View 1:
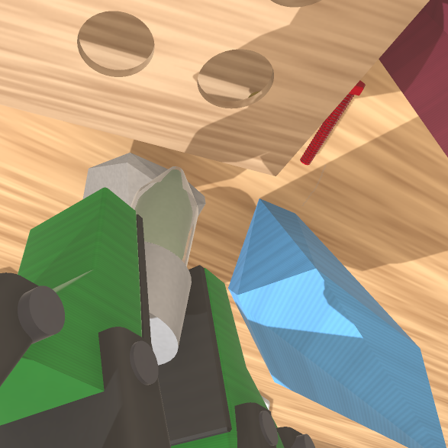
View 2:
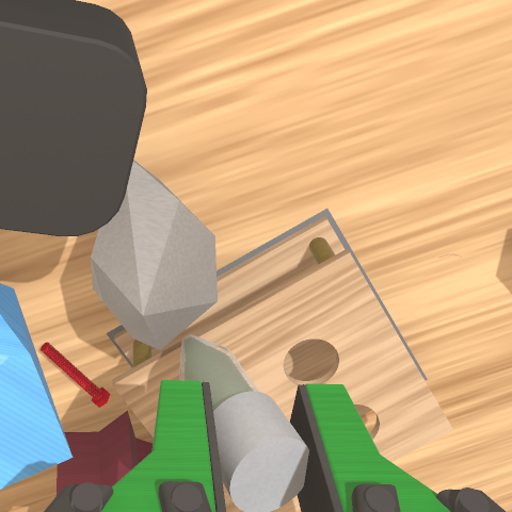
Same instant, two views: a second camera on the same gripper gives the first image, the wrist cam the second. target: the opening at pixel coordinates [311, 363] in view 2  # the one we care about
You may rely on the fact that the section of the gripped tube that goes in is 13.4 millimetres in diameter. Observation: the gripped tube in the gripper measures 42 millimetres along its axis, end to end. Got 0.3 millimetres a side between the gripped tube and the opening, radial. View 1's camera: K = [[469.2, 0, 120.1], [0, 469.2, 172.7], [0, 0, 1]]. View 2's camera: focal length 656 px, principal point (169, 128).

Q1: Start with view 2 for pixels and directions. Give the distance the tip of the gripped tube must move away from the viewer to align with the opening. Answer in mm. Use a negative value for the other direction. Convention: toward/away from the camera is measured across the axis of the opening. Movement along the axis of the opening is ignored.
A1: 18.2

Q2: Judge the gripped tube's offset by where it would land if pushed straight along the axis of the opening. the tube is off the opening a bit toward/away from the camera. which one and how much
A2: toward, 18.2 mm

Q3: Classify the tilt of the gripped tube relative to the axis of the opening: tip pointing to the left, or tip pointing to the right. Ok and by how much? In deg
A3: Left, 15°

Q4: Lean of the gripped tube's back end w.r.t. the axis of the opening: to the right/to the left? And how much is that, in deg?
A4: Right, 15°

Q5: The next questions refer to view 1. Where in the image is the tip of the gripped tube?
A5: (176, 172)

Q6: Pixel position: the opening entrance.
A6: (115, 46)

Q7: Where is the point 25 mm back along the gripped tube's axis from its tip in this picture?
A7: (150, 255)

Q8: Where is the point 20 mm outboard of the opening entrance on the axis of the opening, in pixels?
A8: (102, 124)

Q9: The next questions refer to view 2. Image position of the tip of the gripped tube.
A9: (188, 340)

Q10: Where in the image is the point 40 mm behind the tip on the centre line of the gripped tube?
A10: (266, 467)

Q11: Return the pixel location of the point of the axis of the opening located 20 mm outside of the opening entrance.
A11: (335, 421)

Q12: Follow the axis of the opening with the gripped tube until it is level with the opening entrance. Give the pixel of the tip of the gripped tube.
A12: (187, 331)

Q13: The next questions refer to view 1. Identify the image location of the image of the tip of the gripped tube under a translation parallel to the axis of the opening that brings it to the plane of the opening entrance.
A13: (176, 159)

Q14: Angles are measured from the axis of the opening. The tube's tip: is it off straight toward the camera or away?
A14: Away, by 11°.

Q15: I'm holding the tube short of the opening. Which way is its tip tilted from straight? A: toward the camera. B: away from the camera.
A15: B
